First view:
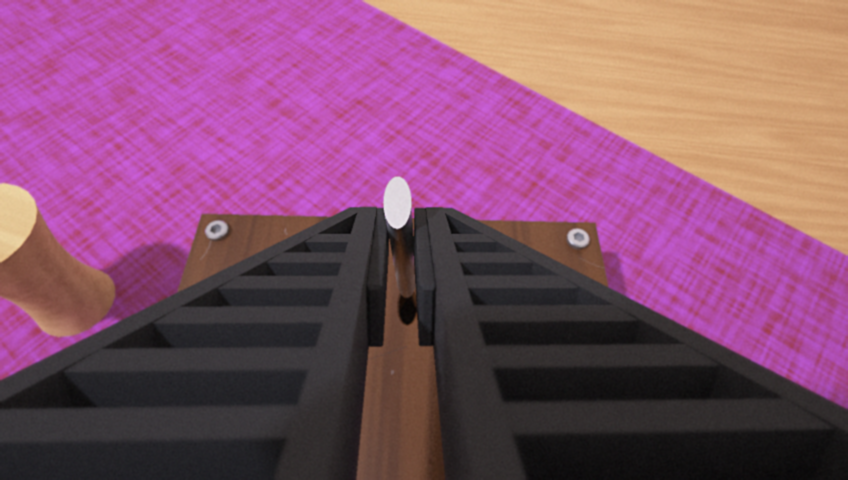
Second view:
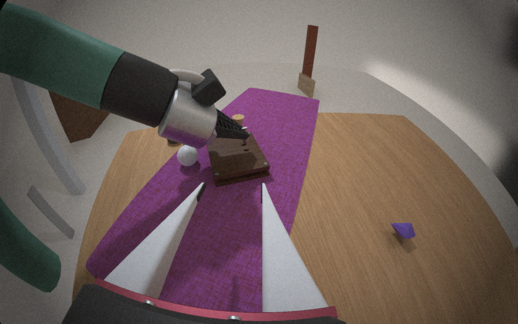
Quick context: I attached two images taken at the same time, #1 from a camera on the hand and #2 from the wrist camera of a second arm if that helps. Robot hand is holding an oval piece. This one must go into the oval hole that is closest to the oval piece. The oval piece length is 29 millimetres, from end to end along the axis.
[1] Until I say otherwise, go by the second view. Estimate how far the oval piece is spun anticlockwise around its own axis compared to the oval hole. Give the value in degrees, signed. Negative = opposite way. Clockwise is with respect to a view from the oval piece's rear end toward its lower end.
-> 2.2
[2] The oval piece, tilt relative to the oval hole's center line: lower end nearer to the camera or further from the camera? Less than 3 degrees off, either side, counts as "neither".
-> neither
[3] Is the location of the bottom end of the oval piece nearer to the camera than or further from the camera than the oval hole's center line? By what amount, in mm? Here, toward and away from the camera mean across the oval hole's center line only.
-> 0 mm
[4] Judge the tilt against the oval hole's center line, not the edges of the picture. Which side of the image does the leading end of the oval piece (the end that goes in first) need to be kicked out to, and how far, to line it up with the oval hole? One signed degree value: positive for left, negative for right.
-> 5.3°
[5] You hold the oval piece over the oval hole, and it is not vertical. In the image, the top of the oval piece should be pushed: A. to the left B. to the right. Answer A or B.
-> B
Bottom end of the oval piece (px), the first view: (406,276)
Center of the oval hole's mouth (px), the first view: (407,305)
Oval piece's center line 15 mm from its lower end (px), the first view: (402,243)
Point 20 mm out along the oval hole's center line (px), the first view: (406,262)
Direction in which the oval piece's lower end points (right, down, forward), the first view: [0.02, 0.45, 0.89]
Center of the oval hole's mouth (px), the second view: (246,150)
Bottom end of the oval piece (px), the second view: (246,143)
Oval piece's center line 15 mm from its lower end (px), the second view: (245,135)
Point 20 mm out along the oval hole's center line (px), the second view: (246,140)
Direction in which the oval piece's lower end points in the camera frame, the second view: [0.05, 0.73, 0.68]
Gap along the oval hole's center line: 14 mm
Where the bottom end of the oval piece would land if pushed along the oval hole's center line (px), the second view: (246,150)
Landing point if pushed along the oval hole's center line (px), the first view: (407,304)
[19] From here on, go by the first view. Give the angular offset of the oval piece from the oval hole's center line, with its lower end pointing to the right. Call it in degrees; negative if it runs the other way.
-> 2.1
